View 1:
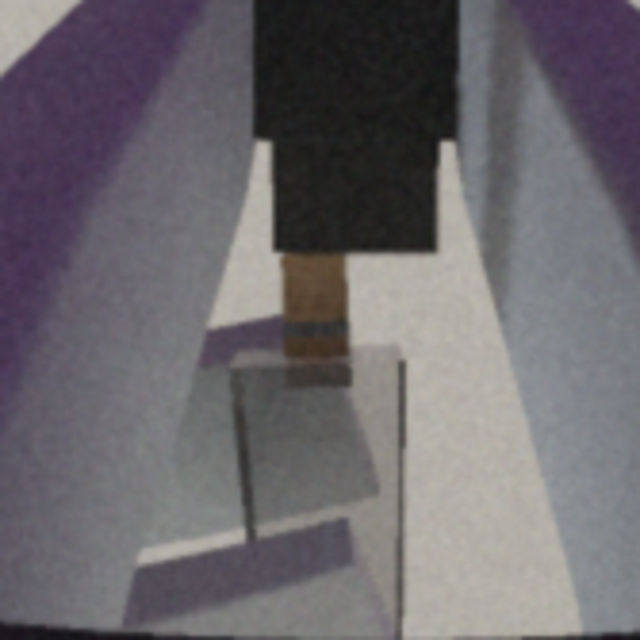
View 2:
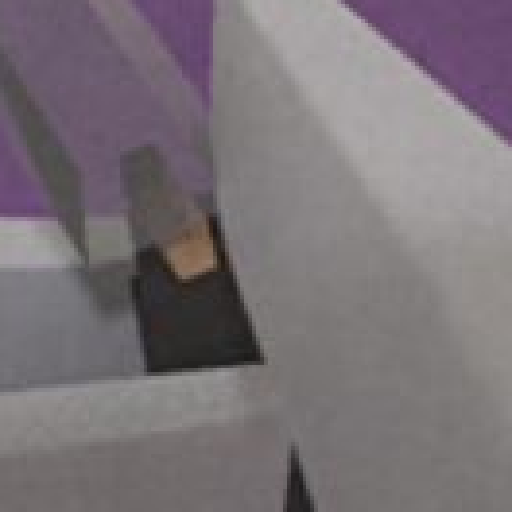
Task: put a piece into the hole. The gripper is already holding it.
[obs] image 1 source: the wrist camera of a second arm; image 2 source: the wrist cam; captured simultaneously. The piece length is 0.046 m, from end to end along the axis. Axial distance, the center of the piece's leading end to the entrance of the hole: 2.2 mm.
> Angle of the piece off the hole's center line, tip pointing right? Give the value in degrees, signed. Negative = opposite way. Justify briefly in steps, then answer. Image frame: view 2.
Tip at [196, 253]
30 mm back along its center line: [56, 46]
If it were straight, that would be at [149, 21]
The difference has a component of 96.8 px left
At about 10.76 px/mm, that's 96.8 / 10.76 = 9.0 mm
Its rear end leans asin(9.0 / 30) = 17° that way, so its tip points right
Answer: 17

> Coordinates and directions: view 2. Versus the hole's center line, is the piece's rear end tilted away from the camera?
yes

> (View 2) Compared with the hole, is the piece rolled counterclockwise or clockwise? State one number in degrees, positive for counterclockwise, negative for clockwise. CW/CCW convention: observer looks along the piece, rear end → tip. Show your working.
Across its tip, its midline runs from [179, 261] to [213, 246]
Matched to the hole, that would run from [179, 261] to [213, 245]
So it's rolled about 1° clockwise
Answer: -1

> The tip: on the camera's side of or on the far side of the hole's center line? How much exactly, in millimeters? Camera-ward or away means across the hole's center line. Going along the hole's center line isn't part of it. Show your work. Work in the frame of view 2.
View 2: tip at [196, 253], hole at [193, 243]
View 1: tip at [313, 253], hole at [354, 232]
Let g be the gap along the axis, d the offset away from view 2's camera, and s the offset to the right in view 2
s ≈ 0.1 mm
In view 2 it looks -1.2 mm out along the axis: 0.73 g + 0.68 d = -1.2
In view 1 it looks -4.1 mm across the axis (right is positive): 1.0 d - 0.03 s = -4.1
Solving: g = 2.2 mm, d = -4.1 mm
Answer: camera's side, 4.1 mm
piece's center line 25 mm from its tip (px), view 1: [324, 497]
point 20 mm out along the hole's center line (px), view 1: [353, 412]
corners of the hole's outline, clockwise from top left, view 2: [166, 226], [209, 216], [221, 261], [176, 271]
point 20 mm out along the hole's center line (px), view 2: [164, 99]
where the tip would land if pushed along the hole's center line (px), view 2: [199, 268]
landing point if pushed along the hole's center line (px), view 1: [313, 232]

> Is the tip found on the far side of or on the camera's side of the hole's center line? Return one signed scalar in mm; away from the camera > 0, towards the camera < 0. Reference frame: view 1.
0.0
